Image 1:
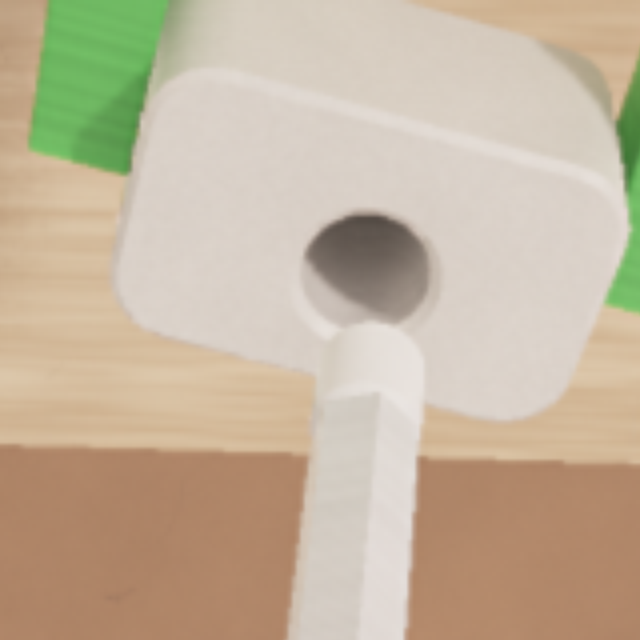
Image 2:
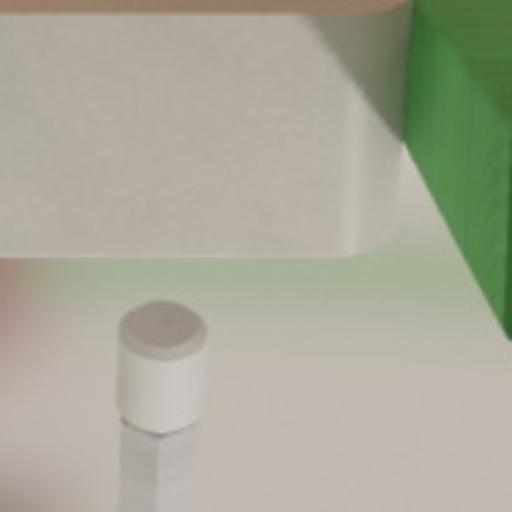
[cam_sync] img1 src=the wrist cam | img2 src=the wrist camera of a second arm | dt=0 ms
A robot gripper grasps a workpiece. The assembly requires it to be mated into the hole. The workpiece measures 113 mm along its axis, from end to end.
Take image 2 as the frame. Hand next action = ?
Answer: Tilt the workpiece's tail end 2 degrees right, pivoting on its leading end. Move the workpiece 0.19 cm away from the camera. Then guide it straight in.
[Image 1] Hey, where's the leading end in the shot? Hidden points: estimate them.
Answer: [371, 363]
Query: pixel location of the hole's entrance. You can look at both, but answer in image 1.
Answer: [365, 280]
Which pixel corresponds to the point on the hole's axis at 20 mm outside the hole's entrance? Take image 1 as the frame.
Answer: [362, 395]
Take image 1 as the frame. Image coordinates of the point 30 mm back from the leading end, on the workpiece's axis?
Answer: [351, 570]
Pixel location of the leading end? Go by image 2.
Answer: [163, 323]
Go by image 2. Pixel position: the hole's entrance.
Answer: [160, 170]
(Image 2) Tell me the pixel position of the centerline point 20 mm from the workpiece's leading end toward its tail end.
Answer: [156, 468]
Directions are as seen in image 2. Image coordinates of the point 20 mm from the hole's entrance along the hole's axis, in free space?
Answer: [160, 330]
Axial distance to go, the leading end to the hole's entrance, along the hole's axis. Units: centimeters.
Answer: 1.76 cm
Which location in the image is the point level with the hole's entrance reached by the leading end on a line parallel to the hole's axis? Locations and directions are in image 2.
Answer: [163, 180]
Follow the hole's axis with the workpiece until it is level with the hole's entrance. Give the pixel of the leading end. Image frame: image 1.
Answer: [373, 263]
